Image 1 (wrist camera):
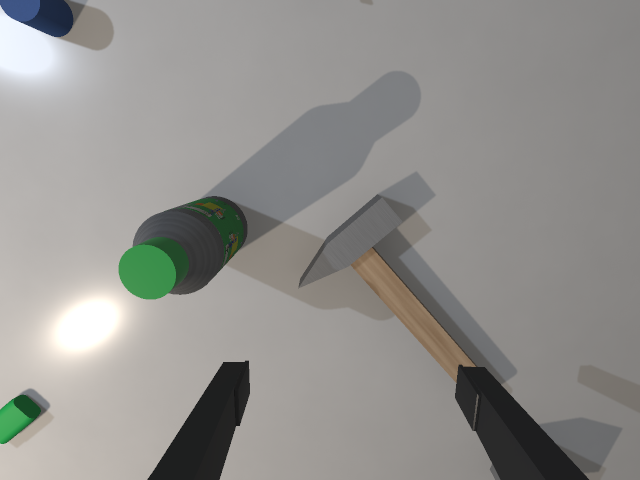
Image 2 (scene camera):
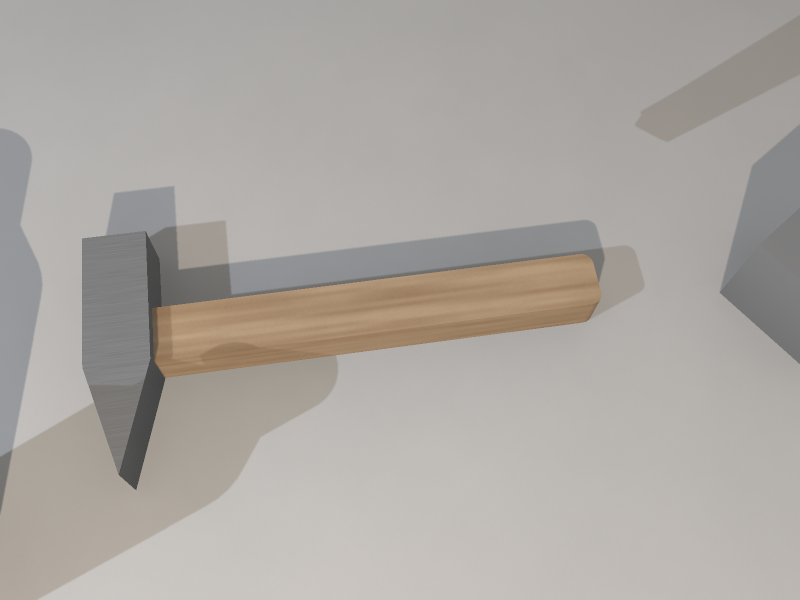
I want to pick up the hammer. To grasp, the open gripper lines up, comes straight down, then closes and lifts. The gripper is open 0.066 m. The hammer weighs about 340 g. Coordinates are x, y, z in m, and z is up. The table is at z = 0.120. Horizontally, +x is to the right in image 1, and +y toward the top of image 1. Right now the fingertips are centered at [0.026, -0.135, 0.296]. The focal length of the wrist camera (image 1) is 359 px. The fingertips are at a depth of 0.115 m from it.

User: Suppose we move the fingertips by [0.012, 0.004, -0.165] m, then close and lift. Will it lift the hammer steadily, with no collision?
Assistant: Yes.

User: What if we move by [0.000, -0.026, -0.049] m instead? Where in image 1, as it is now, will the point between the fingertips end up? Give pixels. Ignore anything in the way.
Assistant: [343, 364]

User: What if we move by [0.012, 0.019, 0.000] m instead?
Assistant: [391, 325]

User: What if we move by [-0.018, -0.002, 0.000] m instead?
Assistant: [297, 383]

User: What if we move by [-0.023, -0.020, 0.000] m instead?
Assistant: [282, 432]
